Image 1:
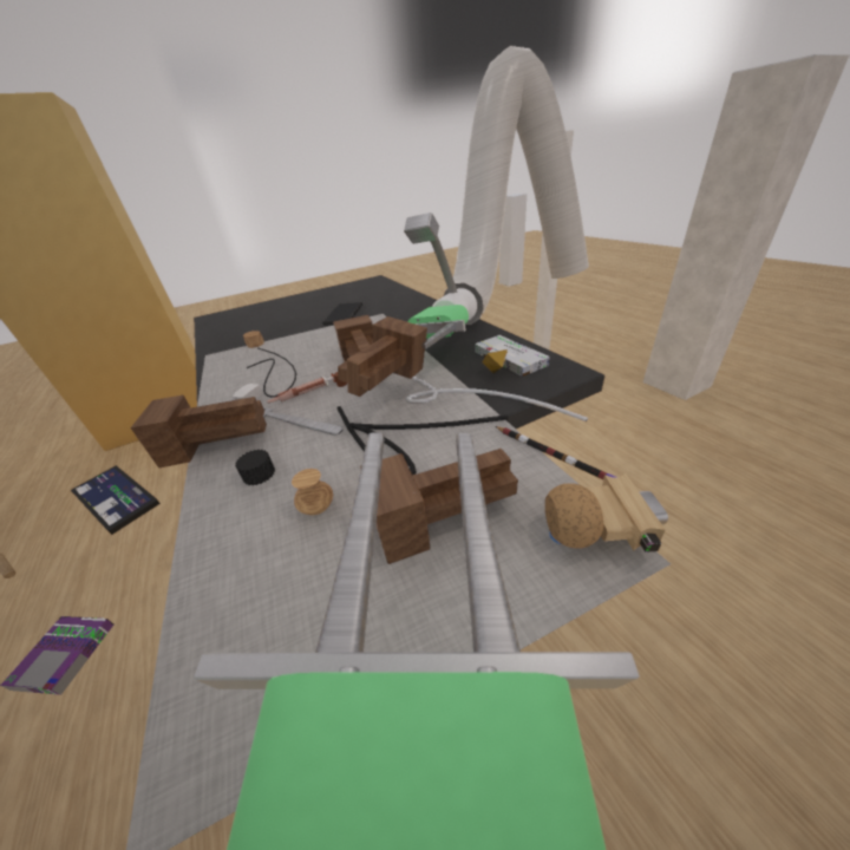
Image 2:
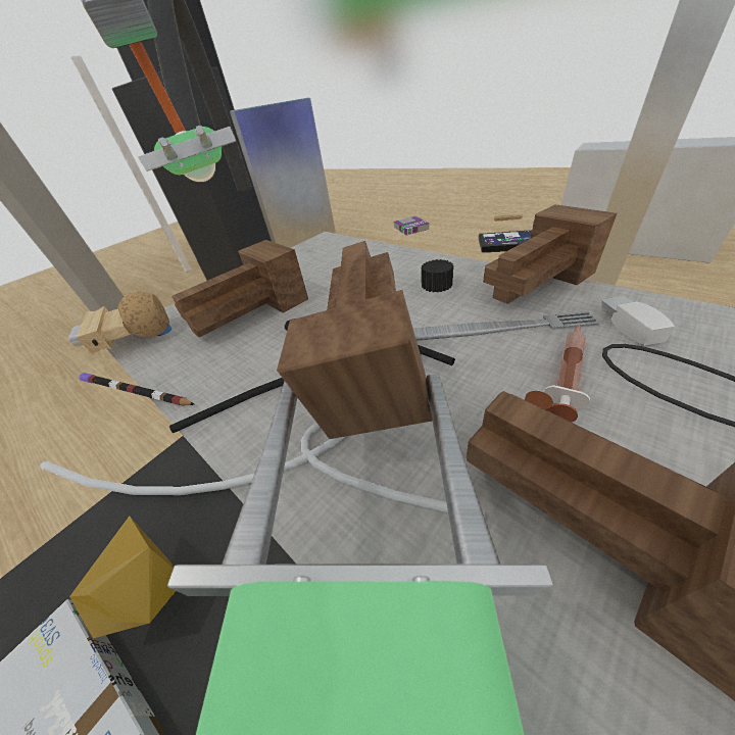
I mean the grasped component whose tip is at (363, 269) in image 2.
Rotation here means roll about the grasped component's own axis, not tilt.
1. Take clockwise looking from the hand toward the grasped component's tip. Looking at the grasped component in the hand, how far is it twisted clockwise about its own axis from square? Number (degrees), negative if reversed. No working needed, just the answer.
-18
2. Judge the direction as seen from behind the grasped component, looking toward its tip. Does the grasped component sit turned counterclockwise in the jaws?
Yes
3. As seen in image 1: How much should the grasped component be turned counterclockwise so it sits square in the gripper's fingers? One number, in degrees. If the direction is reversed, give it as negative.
18
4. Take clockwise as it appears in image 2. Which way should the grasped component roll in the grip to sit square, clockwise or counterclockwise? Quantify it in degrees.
Clockwise, 18°
